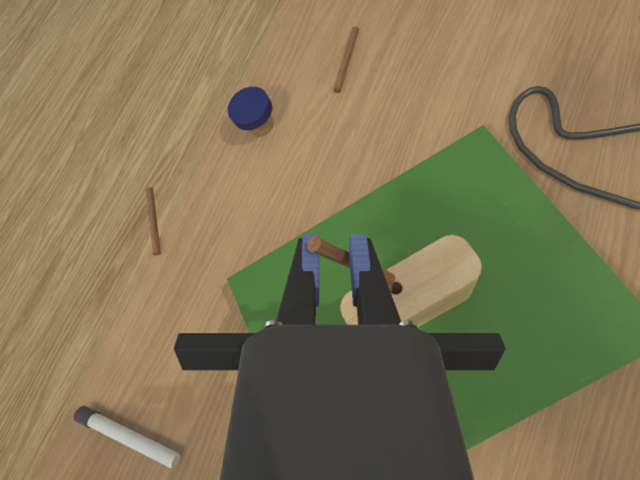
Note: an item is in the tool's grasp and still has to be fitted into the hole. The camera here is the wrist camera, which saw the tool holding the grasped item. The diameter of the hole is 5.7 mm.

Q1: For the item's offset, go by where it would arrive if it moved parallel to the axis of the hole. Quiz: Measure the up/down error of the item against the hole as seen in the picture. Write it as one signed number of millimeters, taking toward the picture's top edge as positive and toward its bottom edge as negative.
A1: +4.0 mm
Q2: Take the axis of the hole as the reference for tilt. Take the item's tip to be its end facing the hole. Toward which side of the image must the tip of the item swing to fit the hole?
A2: Left
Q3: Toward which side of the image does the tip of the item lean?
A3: Right
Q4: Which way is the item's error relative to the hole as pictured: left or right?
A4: Left
